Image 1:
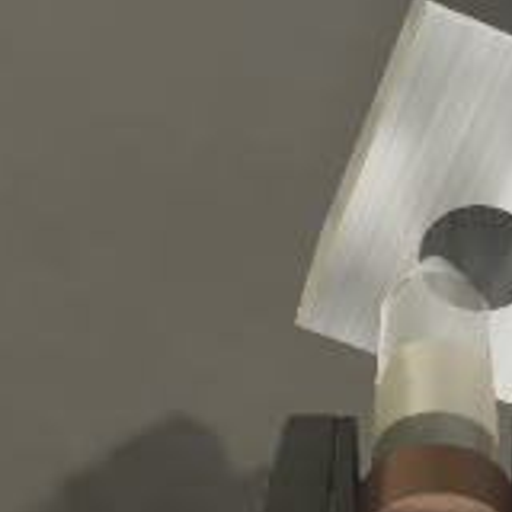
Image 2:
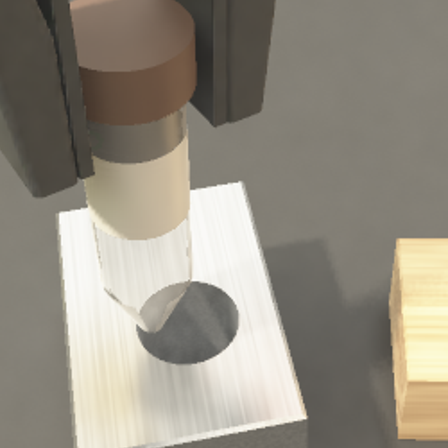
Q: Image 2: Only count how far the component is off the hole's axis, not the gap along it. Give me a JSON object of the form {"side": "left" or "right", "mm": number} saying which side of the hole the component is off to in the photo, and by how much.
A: {"side": "left", "mm": 6.1}
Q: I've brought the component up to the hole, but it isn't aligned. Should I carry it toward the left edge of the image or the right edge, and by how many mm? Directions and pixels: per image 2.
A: The right edge, 6.1 mm
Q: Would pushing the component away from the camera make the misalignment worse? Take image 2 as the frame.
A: No
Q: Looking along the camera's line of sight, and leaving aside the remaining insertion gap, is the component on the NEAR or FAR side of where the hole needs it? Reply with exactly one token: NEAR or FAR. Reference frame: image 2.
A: NEAR
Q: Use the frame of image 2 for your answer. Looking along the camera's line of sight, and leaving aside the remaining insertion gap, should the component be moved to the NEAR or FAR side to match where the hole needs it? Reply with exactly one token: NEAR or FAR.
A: FAR
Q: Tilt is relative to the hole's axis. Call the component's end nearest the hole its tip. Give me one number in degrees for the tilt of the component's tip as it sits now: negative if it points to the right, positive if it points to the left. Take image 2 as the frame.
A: +4°
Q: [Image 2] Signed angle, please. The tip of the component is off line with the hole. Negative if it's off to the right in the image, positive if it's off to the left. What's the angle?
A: 4°
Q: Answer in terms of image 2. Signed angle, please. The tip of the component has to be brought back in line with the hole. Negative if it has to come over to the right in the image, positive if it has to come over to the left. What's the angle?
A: -4°
